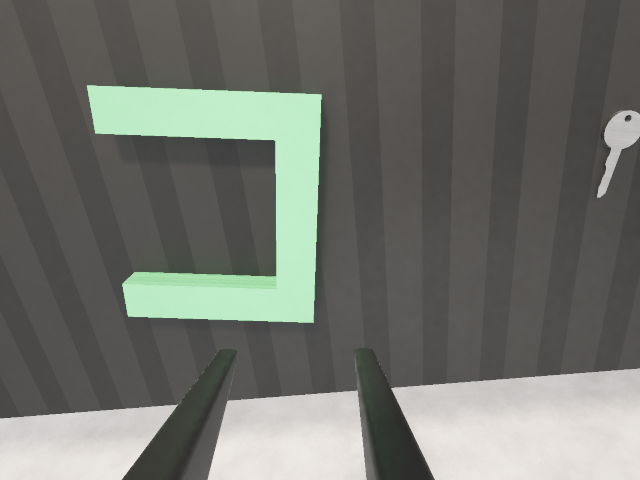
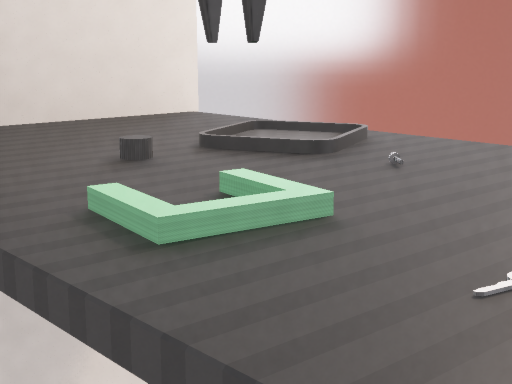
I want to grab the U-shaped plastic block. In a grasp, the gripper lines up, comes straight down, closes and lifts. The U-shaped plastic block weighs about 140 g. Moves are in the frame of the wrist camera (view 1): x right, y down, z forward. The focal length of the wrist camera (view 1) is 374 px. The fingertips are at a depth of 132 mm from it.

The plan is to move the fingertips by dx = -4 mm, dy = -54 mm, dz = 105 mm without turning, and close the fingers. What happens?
It's held firmly, and lifts cleanly.

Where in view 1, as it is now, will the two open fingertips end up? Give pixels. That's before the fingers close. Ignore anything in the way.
(268, 218) and (333, 218)

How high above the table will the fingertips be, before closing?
10 mm
